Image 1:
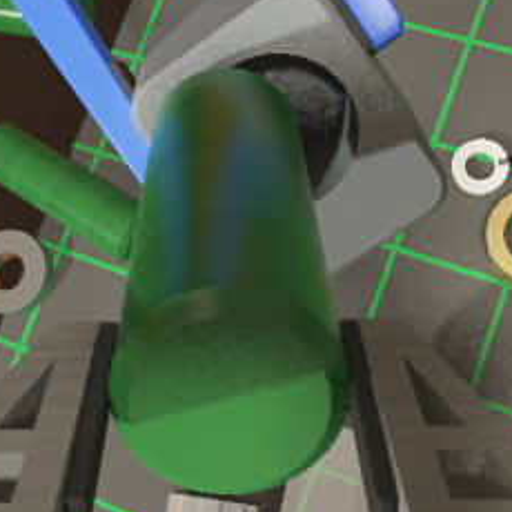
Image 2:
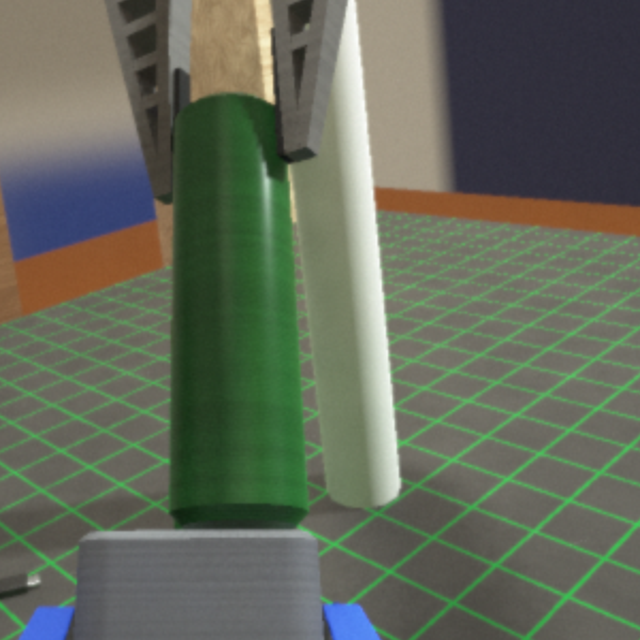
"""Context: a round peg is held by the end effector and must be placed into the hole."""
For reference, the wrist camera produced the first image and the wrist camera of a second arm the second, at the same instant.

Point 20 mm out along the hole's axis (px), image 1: [282, 180]
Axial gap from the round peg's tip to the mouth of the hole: 1.7 mm
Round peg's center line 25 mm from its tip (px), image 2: [235, 370]
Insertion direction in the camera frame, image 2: [0.01, 0.89, -0.46]
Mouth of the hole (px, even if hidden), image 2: [200, 542]
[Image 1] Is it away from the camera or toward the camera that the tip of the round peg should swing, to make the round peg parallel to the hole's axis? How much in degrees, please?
1° away
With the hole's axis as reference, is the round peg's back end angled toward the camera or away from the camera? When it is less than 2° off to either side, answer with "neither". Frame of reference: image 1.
neither
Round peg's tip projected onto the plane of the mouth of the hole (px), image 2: [239, 538]
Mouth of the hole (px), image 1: [275, 135]
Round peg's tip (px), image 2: [239, 527]
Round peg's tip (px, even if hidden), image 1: [225, 134]
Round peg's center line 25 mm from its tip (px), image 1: [226, 195]
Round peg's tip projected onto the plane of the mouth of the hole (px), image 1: [225, 131]
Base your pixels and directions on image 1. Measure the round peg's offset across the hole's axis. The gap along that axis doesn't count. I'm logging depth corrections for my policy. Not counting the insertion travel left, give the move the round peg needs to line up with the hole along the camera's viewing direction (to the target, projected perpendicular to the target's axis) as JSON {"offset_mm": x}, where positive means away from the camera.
{"offset_mm": 1.2}
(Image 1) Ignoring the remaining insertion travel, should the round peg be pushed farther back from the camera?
Yes.
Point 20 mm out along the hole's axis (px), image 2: [200, 417]
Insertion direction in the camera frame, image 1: [0.00, -0.39, 0.92]
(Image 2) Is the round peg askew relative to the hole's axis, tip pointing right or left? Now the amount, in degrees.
0°
